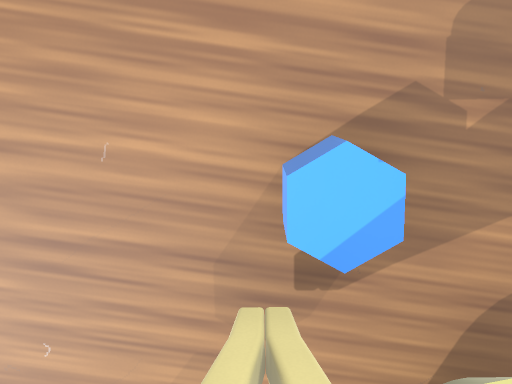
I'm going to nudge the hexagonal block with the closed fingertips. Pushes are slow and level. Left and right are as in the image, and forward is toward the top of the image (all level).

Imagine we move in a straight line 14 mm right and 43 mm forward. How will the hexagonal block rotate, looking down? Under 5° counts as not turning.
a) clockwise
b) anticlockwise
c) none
a

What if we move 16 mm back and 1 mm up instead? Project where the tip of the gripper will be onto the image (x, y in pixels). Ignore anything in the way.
(264, 374)

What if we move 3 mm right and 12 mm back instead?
(273, 362)
